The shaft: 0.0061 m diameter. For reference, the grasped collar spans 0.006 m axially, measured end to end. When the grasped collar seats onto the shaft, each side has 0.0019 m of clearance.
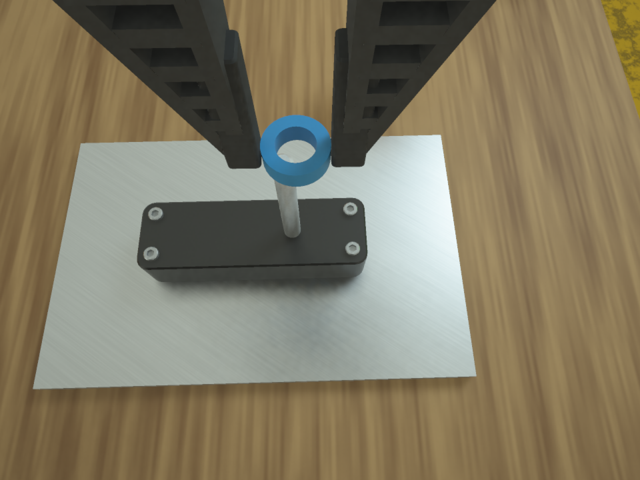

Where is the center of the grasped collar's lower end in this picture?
(296, 157)
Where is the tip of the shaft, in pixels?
(282, 161)
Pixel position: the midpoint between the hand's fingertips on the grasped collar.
(296, 155)
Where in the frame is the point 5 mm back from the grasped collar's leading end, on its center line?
(295, 145)
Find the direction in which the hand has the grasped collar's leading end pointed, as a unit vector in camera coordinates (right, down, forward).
[0.00, 0.37, 0.93]
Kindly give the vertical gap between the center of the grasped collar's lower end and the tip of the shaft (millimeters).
9 mm
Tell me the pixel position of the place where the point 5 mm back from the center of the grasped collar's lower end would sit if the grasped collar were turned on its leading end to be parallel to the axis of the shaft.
(295, 145)
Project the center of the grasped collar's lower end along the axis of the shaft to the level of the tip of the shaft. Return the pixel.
(298, 174)
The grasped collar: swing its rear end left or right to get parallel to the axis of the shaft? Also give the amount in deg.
0°
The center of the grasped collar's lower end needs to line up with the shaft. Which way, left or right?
left
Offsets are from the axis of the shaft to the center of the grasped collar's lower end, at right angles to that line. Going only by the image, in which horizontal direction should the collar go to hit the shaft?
Leftward
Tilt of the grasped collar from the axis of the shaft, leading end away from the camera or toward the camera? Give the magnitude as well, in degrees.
0°
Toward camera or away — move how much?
5 mm away from the camera.
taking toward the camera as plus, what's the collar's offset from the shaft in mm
+5 mm
